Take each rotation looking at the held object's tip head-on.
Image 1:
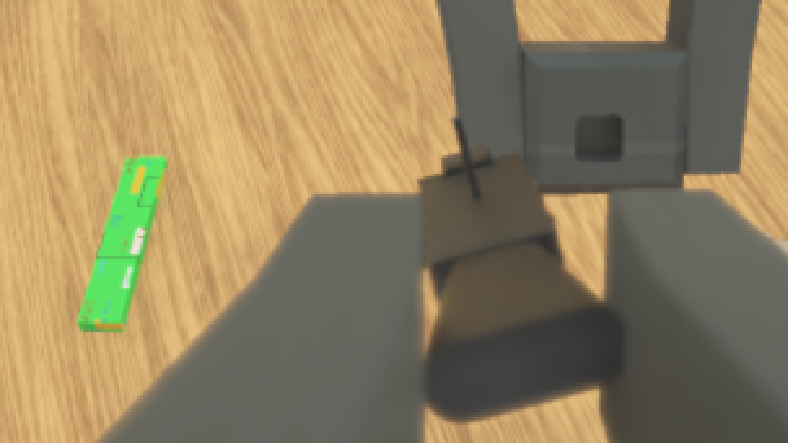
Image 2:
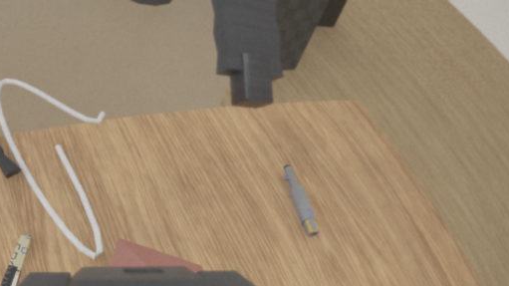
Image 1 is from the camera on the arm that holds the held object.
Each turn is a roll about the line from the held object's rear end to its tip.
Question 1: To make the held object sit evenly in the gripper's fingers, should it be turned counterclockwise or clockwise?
counterclockwise
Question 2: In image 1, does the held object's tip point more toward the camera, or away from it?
away
